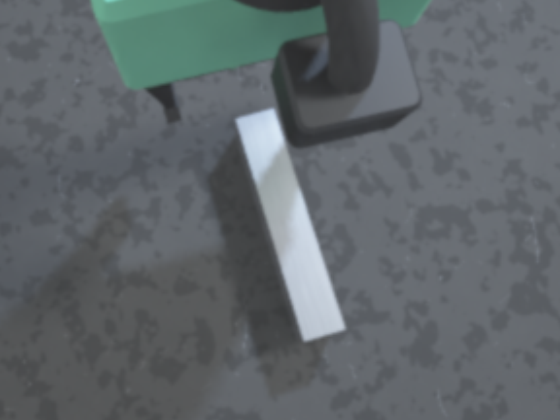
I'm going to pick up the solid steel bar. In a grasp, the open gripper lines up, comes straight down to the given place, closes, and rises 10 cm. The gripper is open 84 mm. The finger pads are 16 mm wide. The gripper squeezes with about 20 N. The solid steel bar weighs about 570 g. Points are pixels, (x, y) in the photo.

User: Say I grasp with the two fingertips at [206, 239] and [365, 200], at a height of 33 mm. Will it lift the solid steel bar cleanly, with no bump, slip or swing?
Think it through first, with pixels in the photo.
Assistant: Way in: clear.
Between the pads: nothing. They close 5 mm short of it.
Answer: No
